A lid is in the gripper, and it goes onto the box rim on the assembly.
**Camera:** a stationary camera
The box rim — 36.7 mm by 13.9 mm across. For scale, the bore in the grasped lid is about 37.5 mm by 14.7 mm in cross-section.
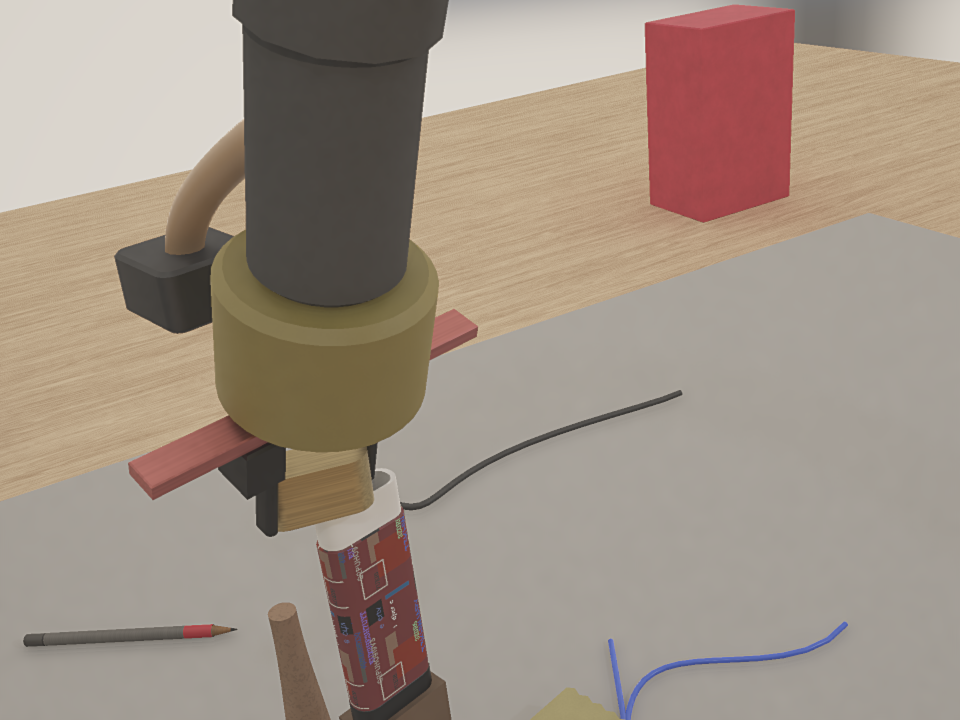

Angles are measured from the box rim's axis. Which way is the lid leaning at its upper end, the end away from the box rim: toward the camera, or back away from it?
Toward the camera
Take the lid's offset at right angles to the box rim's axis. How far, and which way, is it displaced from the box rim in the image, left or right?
13.9 mm left
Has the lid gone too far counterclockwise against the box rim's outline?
No
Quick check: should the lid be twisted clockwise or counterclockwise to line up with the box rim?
counterclockwise
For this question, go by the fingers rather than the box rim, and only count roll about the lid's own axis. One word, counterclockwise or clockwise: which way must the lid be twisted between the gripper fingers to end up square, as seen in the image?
counterclockwise
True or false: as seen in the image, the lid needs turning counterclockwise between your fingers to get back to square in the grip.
True
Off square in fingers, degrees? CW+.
+26°
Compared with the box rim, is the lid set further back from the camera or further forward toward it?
Further forward
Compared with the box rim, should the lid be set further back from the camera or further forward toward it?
Further back
